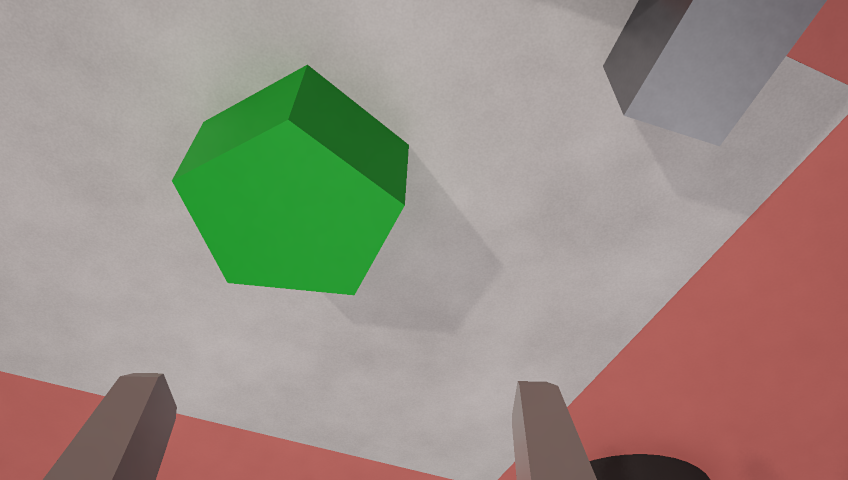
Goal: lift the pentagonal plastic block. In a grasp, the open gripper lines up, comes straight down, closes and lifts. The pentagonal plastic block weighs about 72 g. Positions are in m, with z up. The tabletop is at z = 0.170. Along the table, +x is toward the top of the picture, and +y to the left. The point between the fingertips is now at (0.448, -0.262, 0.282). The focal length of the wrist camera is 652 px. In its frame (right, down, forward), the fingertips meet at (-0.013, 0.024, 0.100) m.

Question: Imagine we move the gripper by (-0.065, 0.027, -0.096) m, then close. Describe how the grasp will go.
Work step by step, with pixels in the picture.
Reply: Open fingertips: (230, 269) and (390, 272)
Their height above the table: 0.016 m
Way in: clear.
The fingers overlap it by 0.015 m from their tips.
They only catch its edge, so the first finger pushes it aside.
Answer: A finger catches its edge, and pushes it aside.

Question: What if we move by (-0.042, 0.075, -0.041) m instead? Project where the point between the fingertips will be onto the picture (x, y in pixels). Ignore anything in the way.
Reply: (69, 356)

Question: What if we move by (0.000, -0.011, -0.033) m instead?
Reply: (417, 251)

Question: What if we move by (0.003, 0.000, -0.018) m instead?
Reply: (353, 295)

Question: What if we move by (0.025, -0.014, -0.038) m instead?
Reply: (436, 126)

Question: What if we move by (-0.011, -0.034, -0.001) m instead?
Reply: (553, 434)

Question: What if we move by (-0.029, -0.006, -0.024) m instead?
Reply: (392, 384)

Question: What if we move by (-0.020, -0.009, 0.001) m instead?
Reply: (402, 469)
